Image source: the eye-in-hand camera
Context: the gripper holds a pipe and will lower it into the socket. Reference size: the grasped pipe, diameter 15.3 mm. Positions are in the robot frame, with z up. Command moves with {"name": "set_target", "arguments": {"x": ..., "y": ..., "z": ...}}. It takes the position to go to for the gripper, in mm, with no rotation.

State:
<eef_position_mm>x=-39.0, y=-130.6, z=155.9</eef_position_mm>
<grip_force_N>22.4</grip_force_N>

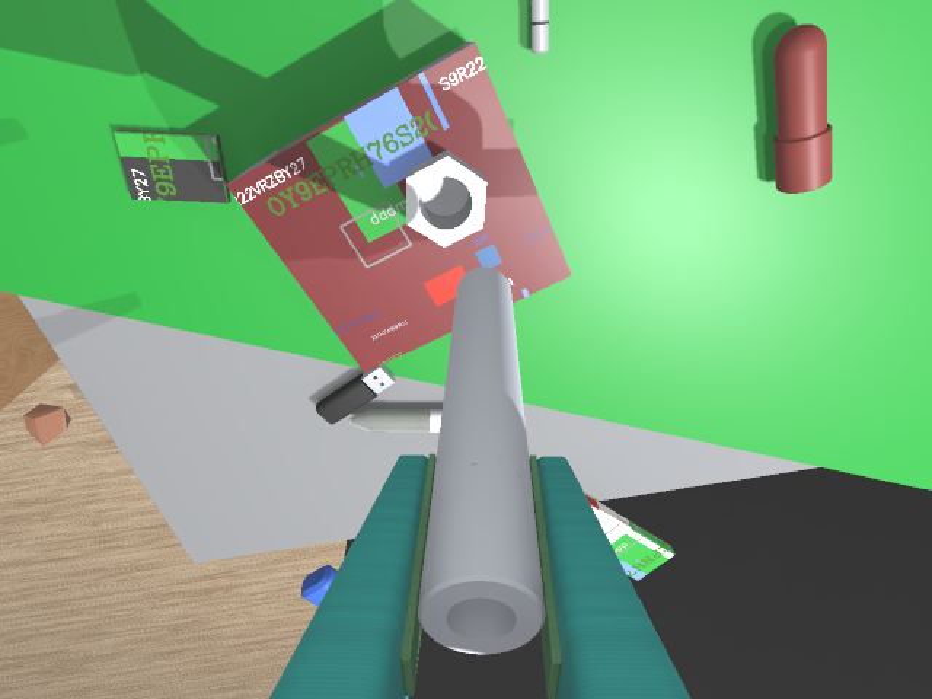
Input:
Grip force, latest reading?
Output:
22.4 N
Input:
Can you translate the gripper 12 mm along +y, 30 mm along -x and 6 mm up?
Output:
{"name": "set_target", "arguments": {"x": -69.0, "y": -118.6, "z": 161.9}}
